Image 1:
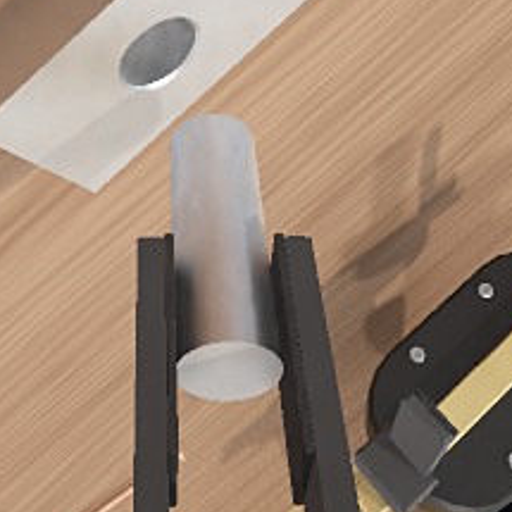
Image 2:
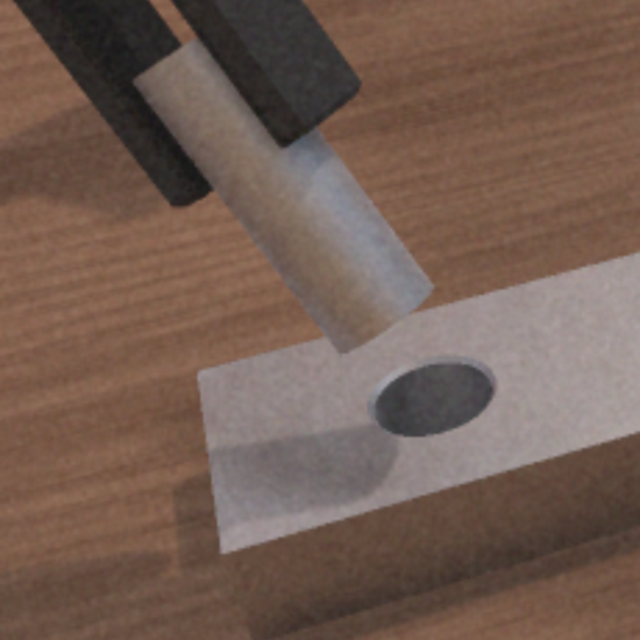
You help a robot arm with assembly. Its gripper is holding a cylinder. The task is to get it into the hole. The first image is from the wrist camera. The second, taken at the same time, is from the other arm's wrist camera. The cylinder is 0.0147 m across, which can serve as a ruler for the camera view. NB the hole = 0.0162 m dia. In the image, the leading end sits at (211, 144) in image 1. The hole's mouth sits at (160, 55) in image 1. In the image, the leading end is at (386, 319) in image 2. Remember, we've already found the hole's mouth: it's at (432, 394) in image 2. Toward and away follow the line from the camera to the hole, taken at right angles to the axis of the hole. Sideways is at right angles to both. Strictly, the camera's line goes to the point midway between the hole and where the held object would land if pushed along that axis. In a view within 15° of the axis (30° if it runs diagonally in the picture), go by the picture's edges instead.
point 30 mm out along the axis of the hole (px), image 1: (256, 175)
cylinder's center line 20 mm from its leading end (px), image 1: (218, 237)
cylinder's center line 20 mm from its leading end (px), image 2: (292, 193)
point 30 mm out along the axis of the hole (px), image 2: (385, 212)
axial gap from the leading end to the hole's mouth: 17.6 mm
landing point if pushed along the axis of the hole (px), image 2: (414, 424)
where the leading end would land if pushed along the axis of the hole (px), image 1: (159, 77)
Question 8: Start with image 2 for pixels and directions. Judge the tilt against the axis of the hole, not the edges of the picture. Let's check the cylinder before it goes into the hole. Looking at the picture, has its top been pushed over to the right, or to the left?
Left
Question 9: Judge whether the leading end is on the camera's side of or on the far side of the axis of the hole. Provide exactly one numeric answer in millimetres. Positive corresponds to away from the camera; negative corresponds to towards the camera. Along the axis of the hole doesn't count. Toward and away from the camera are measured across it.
-5.4
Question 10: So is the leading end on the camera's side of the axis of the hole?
yes
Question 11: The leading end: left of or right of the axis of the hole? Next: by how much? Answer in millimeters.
3.3 mm left
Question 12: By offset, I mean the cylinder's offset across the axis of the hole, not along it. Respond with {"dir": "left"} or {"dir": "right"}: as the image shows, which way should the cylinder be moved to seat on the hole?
{"dir": "right"}
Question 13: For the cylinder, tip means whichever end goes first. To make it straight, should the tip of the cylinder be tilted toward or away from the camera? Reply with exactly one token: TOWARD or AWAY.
AWAY
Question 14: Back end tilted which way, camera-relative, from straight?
Away from the camera.
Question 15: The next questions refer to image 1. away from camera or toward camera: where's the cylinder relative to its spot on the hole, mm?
away from camera, 5.7 mm
